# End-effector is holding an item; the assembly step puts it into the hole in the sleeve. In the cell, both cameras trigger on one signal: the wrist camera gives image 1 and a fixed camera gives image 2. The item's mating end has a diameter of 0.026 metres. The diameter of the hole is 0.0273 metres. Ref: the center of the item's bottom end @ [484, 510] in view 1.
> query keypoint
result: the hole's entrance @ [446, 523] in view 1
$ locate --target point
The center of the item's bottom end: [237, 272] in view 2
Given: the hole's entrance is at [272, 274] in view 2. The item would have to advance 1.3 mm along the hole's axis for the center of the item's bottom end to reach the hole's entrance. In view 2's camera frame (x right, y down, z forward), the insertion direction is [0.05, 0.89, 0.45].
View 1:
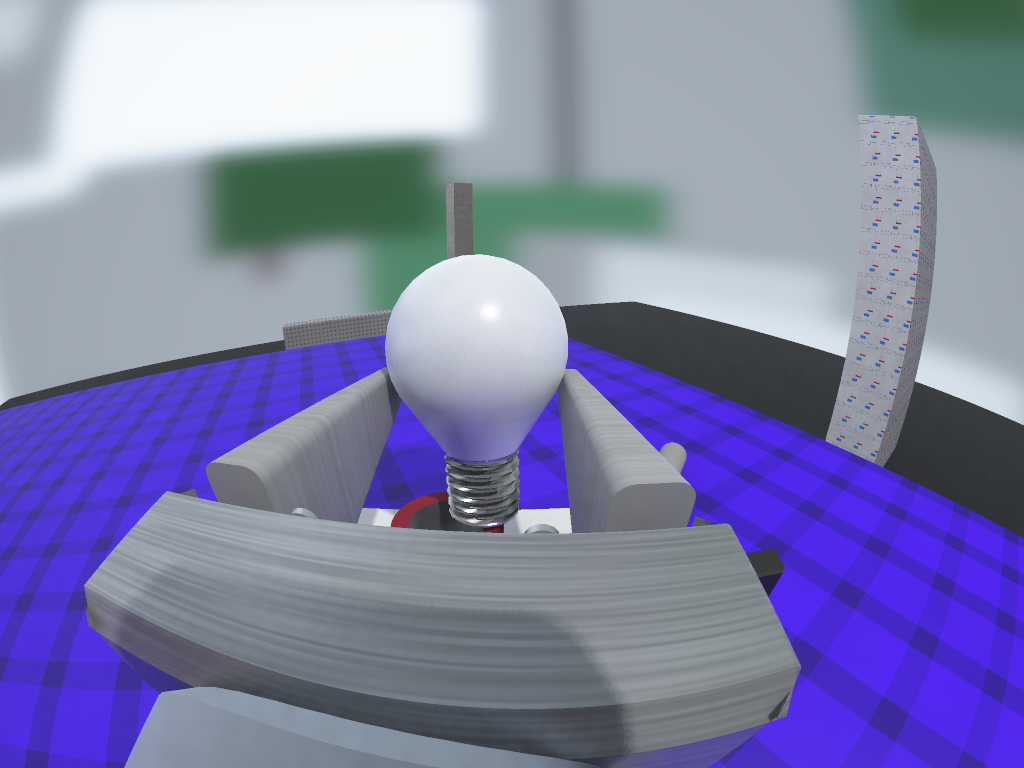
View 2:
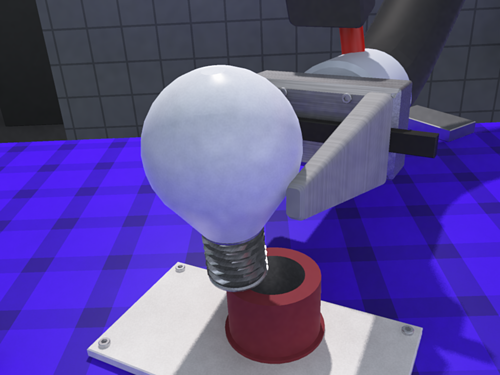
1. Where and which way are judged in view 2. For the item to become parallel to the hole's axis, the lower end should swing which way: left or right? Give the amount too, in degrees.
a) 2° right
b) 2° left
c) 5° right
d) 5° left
b

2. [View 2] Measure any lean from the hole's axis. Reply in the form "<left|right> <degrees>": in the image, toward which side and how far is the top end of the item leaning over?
left 2

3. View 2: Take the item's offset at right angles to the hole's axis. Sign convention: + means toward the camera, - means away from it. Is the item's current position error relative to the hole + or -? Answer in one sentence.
The error is -.

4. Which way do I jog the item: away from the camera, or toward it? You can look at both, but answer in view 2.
toward

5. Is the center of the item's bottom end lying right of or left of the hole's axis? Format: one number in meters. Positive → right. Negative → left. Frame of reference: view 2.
-0.0147

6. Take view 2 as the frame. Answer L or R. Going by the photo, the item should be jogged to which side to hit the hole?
R

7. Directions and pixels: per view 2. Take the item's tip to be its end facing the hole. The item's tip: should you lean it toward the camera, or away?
toward

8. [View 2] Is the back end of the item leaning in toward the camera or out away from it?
toward
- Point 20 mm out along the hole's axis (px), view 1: [441, 476]
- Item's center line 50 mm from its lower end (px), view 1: [477, 375]
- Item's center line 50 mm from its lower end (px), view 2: [225, 170]
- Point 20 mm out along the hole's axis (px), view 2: [271, 234]
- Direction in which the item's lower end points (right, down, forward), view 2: [0.08, 0.85, 0.53]
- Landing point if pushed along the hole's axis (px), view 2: [238, 274]
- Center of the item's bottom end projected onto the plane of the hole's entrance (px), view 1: [484, 512]
